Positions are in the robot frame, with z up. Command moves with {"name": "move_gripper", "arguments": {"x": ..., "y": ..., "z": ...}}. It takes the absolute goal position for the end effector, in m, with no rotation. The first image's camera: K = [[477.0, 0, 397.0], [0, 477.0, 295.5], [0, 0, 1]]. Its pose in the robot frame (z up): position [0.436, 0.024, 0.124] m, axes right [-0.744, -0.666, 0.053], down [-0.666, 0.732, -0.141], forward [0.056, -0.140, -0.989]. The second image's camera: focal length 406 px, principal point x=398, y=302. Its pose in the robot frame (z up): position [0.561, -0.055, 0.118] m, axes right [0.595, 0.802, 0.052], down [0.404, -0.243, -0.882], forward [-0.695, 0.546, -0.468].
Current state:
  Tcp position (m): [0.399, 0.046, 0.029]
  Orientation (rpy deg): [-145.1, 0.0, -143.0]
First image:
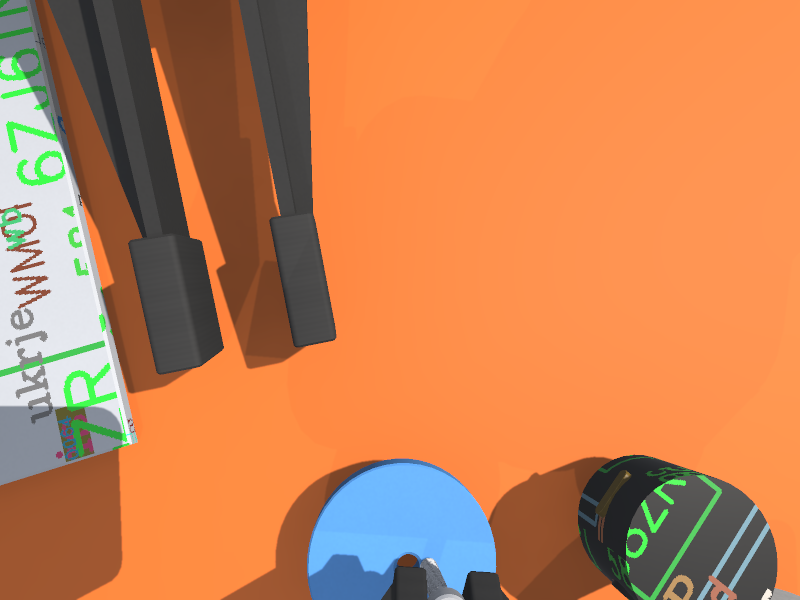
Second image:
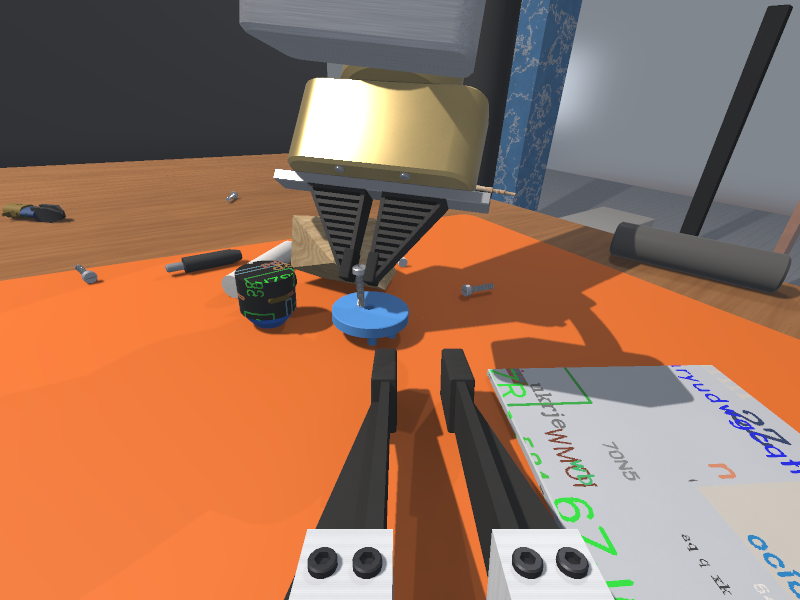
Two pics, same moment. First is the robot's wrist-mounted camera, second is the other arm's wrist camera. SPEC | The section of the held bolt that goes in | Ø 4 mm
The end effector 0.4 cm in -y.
{"name": "move_gripper", "arguments": {"x": 0.399, "y": 0.042, "z": 0.029}}
